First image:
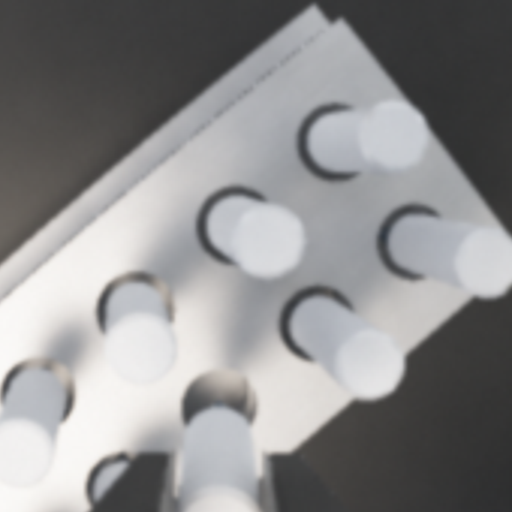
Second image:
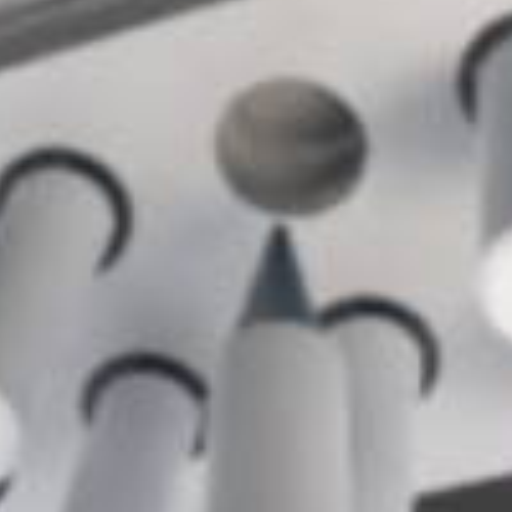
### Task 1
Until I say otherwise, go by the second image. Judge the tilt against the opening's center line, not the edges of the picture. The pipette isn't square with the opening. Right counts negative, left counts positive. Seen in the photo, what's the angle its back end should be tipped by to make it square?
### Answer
6°
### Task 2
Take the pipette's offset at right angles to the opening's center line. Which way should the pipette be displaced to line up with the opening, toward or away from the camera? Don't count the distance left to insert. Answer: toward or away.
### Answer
toward
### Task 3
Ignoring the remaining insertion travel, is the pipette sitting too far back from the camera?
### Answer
Yes.
